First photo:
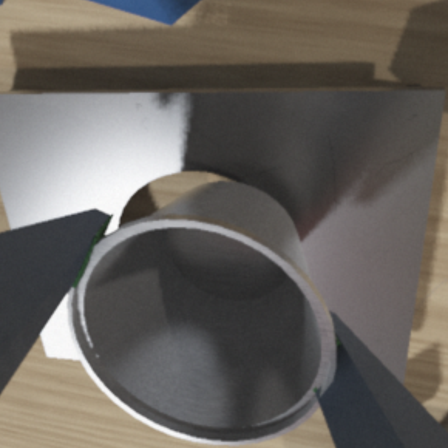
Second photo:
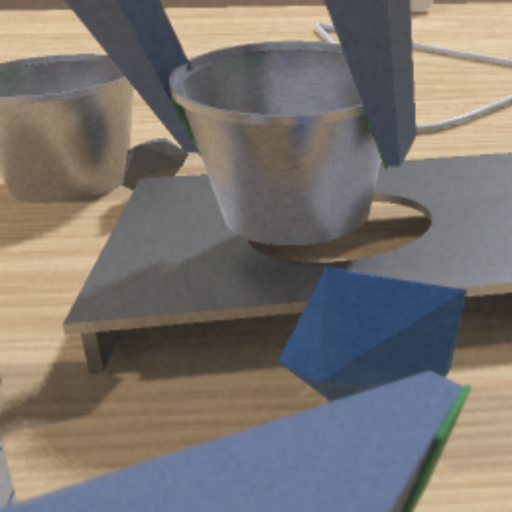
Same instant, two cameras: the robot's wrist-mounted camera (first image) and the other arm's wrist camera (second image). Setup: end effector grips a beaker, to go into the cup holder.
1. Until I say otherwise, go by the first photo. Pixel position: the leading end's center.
(229,243)

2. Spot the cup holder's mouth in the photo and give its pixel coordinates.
(199,246)

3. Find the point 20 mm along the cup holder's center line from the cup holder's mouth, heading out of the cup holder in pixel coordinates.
(183,298)

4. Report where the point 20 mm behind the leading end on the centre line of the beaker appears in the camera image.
(211,293)

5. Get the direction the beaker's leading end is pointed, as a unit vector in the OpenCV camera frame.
[0.24, -0.37, 0.90]

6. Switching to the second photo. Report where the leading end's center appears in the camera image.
(298,212)

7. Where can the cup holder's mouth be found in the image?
(340,224)

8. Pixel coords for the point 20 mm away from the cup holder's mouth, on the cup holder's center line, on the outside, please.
(332,149)

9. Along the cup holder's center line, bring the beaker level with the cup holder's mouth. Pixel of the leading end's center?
(301,237)

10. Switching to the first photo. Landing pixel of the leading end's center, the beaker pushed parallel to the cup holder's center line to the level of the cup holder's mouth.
(232,228)

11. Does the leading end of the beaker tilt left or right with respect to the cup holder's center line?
Right

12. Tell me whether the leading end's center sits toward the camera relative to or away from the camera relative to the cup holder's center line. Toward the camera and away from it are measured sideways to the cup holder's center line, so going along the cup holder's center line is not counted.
Toward

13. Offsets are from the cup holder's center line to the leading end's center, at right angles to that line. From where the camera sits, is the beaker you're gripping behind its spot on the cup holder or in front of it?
In front

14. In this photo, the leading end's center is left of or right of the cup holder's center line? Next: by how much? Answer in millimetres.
7.3 mm right

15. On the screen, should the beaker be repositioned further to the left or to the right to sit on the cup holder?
It should be repositioned further to the left.

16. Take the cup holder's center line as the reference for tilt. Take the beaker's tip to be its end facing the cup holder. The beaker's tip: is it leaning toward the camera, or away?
away

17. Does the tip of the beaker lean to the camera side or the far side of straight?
It leans to the far side, by 4°.
